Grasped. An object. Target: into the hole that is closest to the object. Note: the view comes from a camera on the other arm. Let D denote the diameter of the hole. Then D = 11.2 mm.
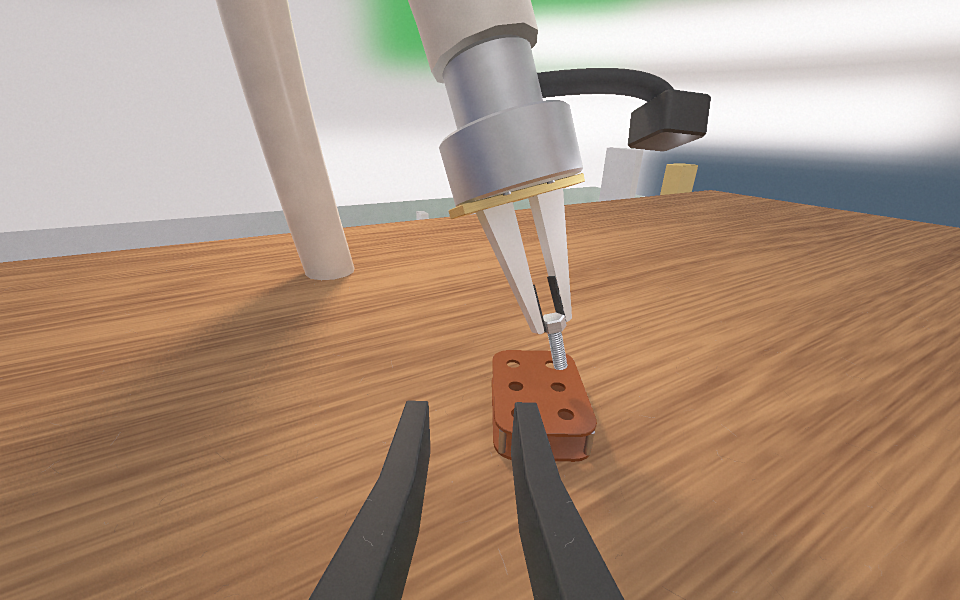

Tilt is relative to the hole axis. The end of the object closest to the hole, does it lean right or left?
It leans right.

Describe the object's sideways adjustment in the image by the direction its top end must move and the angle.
Right, 15°

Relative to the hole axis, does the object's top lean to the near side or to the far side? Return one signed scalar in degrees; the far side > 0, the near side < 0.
2

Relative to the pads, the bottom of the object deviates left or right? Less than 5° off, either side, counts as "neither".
neither

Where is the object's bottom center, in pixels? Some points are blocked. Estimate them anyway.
(560, 366)

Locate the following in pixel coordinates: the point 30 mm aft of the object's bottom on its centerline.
(553, 329)

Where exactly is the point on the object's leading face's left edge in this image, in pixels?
(554, 367)

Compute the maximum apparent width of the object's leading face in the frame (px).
14 px

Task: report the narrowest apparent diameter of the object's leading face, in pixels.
7 px

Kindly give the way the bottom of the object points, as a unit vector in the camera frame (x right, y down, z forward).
[0.23, 0.92, 0.32]

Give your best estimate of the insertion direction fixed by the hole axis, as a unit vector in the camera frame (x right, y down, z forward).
[-0.01, 0.91, 0.42]

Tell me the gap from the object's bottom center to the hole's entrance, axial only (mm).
19 mm

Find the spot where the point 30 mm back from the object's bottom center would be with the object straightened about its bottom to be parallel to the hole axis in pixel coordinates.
(565, 330)

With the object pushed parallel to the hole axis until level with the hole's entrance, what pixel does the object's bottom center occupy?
(557, 388)

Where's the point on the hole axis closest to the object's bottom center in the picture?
(560, 365)

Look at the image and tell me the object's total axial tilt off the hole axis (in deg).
15°
